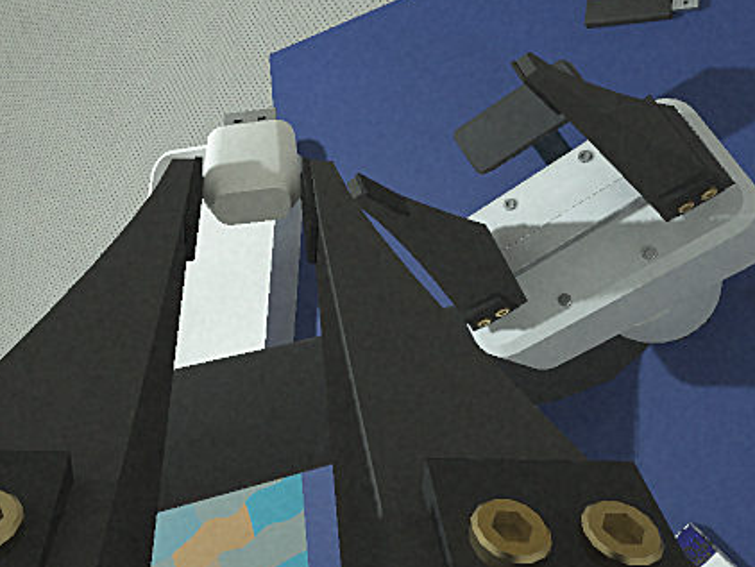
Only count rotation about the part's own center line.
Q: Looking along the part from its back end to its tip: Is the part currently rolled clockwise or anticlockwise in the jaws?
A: Anticlockwise
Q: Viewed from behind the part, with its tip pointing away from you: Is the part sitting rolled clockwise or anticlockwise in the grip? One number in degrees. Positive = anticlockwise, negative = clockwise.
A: 8
